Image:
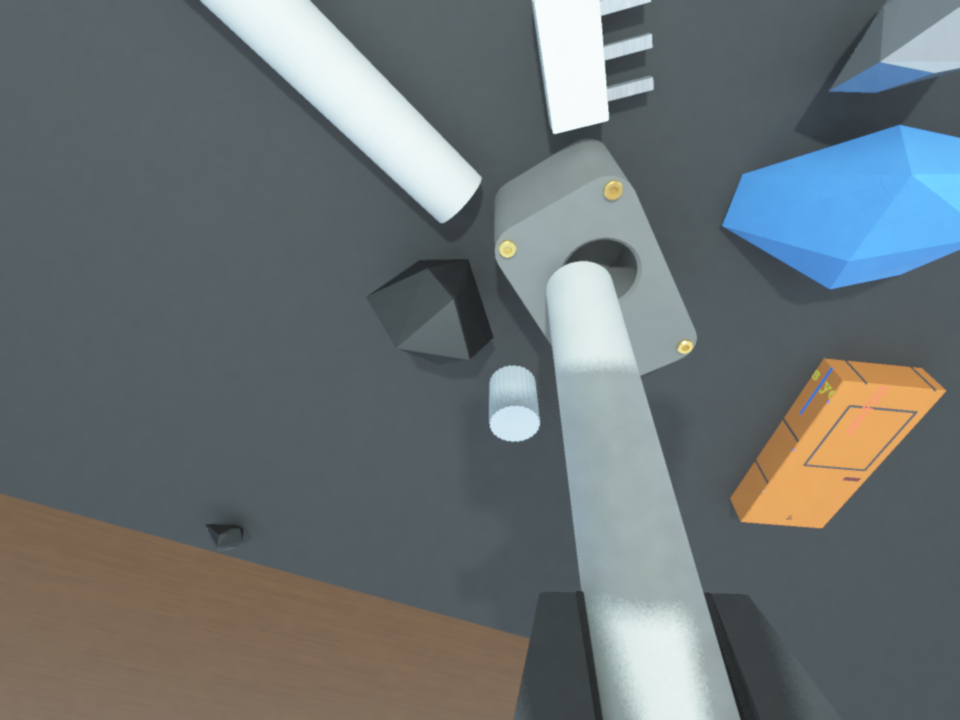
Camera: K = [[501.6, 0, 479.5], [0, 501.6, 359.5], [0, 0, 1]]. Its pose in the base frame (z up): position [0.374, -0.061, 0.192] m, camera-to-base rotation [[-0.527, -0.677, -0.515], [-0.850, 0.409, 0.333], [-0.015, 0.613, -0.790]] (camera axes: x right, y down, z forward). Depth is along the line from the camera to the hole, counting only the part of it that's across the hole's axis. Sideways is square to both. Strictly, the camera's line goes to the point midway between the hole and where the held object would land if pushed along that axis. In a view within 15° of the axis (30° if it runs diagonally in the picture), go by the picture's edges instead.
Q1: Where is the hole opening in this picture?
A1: [600, 275]
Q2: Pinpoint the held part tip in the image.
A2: [579, 289]
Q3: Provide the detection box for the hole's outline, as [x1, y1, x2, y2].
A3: [562, 241, 638, 307]
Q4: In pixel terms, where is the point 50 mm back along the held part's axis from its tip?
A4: [601, 401]
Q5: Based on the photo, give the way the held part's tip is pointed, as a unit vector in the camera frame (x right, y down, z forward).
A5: [0.02, -0.69, 0.73]
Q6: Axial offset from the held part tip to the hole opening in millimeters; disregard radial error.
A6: 2.5 mm
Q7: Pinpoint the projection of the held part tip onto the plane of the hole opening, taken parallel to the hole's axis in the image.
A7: [578, 286]
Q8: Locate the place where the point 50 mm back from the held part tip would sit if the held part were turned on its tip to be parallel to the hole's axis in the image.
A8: [606, 387]
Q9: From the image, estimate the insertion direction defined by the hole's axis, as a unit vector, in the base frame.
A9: [0.00, 0.00, -1.00]
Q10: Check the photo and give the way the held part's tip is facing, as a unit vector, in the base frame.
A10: [0.08, -0.06, -1.00]
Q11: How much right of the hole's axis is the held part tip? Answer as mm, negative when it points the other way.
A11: -7.9
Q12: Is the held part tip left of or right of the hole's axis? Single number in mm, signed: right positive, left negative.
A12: -7.9
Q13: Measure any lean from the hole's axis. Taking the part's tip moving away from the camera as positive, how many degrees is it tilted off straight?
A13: -5.0°
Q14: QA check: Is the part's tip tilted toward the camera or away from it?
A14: The tip is tilted 5.0° toward the camera.
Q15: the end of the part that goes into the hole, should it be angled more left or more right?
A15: left
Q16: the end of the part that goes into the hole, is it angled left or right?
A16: right
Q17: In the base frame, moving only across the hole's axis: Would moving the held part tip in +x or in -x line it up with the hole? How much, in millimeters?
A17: -x, 0.3 mm
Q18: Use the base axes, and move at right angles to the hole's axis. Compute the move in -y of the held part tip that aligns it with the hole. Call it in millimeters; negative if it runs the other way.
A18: 7.9
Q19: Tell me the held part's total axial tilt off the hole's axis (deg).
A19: 5.7°
